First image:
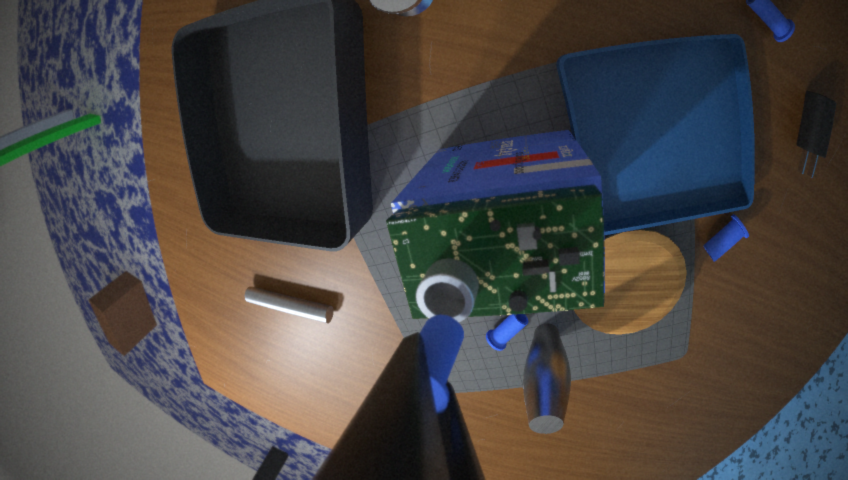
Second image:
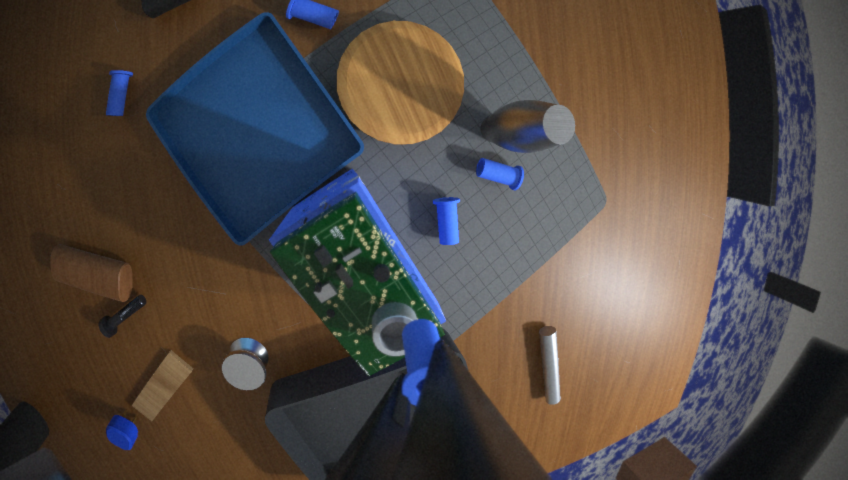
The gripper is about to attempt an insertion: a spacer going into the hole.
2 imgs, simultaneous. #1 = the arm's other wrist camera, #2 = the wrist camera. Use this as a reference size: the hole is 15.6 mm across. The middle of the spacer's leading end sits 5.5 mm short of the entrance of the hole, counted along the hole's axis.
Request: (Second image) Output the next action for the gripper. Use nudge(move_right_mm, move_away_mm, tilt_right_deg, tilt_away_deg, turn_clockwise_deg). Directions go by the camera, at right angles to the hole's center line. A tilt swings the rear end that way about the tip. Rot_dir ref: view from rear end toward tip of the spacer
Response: nudge(-10.0, 2.6, 2, -3, 0)
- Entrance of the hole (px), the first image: [444, 300]
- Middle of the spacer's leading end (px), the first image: [443, 332]
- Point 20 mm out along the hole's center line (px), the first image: [430, 333]
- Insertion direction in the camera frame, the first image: [0.27, -0.38, 0.88]
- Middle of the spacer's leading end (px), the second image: [419, 333]
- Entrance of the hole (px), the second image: [397, 337]
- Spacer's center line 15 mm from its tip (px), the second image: [424, 355]
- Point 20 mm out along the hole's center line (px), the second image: [402, 363]
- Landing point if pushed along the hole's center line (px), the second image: [417, 327]
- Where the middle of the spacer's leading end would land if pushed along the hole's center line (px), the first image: [447, 323]

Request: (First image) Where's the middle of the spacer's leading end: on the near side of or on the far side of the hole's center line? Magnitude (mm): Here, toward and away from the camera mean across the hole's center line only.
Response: 9 mm to the far side

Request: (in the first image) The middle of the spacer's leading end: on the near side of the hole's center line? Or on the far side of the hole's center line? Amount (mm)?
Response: 9 mm to the far side

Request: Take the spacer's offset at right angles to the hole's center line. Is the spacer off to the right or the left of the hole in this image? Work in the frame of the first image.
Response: The right

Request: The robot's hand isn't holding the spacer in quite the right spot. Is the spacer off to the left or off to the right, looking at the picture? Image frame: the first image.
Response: It's off to the right.
